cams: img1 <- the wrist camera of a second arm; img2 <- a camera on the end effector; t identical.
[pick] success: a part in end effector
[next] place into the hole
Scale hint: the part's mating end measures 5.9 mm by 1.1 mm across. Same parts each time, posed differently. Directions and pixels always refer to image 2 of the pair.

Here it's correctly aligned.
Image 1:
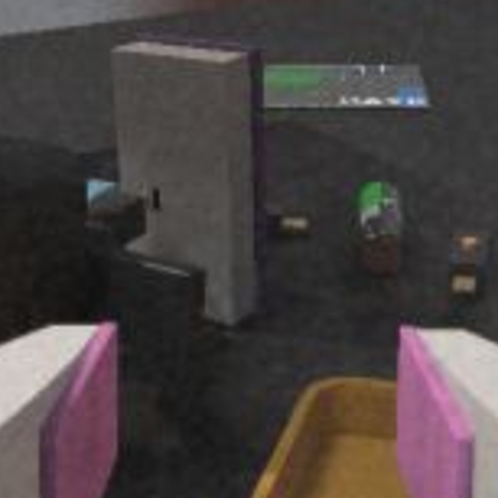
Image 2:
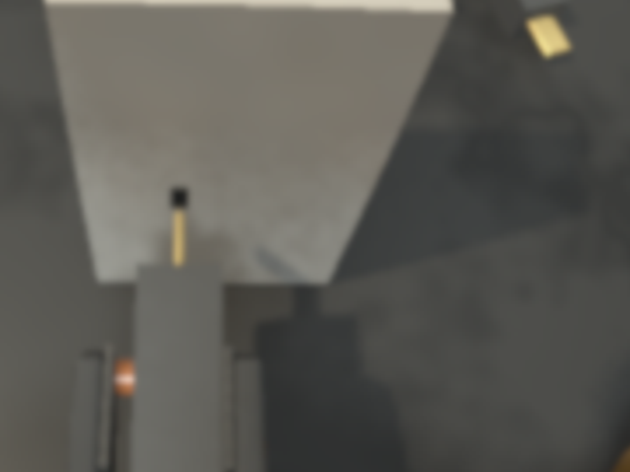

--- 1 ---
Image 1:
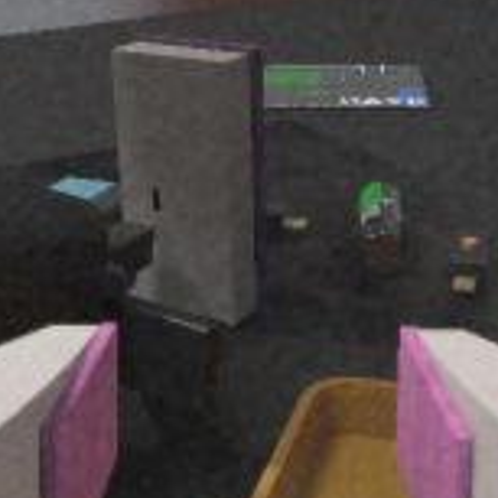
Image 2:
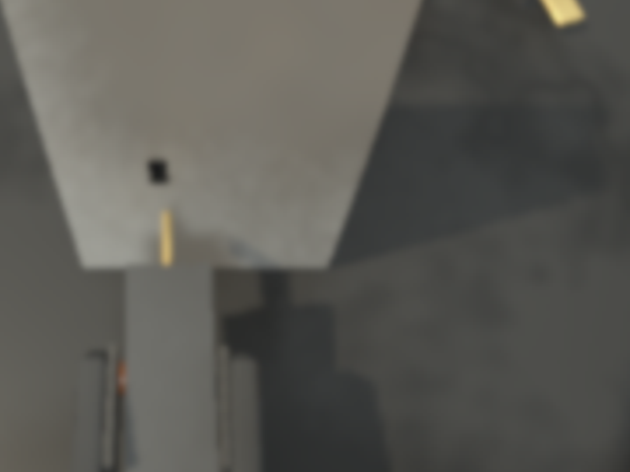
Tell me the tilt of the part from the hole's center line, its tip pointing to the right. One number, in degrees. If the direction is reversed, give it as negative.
-2

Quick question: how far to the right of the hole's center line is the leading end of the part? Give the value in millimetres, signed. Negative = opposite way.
+1

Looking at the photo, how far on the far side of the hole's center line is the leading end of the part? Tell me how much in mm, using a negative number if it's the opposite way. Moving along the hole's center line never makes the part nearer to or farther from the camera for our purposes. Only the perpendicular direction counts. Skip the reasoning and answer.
+8
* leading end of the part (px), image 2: (166, 219)

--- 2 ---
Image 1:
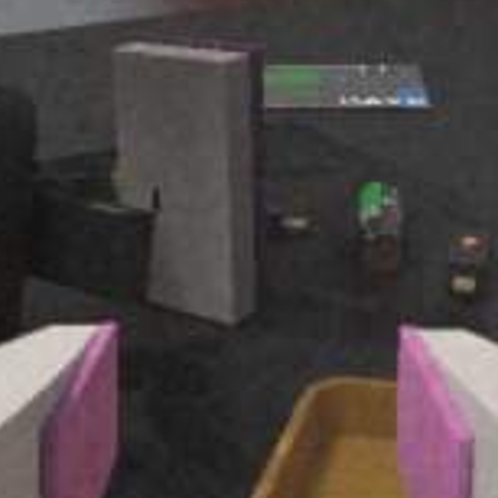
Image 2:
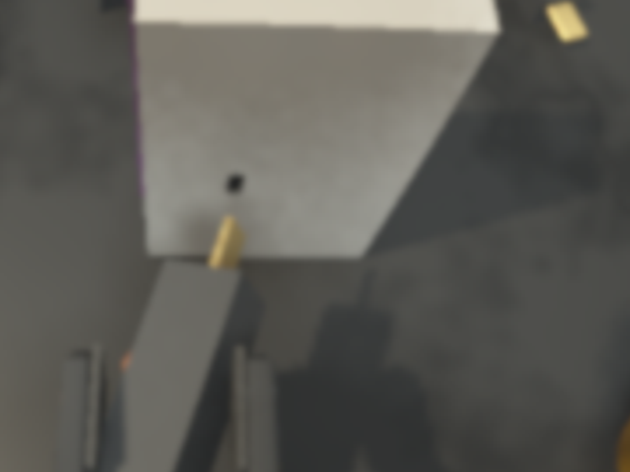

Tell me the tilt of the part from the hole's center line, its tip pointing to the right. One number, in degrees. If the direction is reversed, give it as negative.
+18

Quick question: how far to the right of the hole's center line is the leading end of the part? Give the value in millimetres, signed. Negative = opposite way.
0

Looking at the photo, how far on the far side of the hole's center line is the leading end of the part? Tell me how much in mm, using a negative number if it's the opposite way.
-9
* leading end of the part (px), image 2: (236, 226)

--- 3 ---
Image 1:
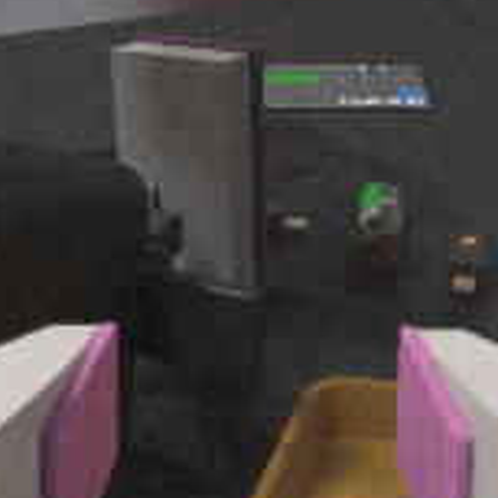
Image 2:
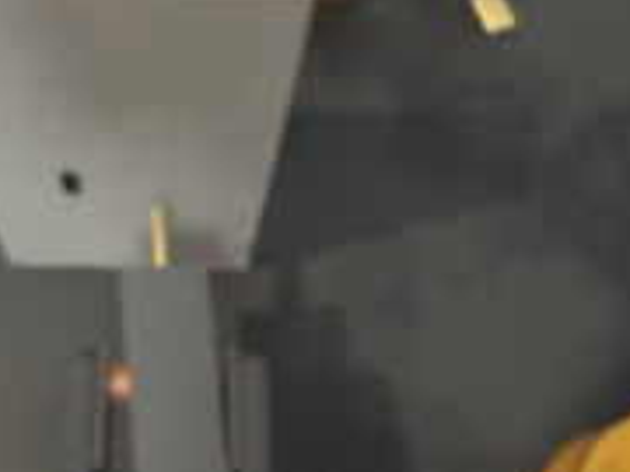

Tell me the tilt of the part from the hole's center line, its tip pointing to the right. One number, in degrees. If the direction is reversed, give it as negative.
-6

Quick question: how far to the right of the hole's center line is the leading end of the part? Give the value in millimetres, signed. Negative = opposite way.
+11

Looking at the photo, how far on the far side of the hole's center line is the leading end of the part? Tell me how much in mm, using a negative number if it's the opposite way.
+1
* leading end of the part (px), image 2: (157, 215)

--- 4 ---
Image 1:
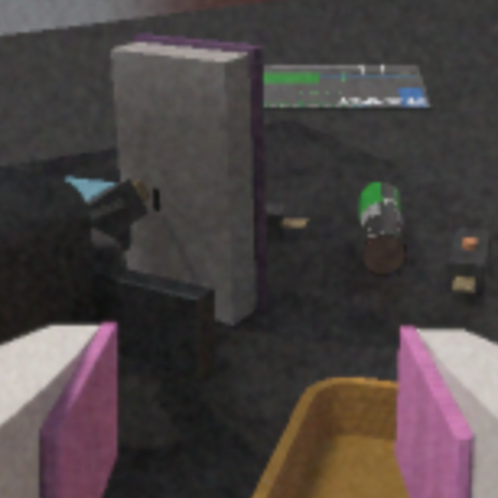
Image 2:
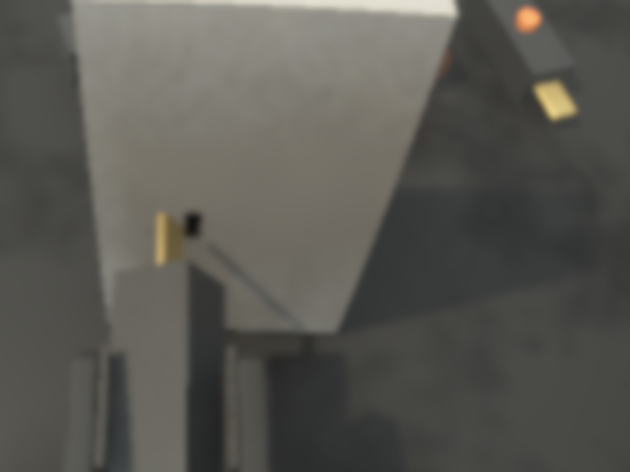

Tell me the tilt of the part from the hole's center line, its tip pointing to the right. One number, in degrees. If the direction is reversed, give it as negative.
-2

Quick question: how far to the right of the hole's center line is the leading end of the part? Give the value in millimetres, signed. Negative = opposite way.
-3

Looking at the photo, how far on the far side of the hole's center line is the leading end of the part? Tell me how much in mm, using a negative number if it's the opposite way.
-3
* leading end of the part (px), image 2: (171, 220)
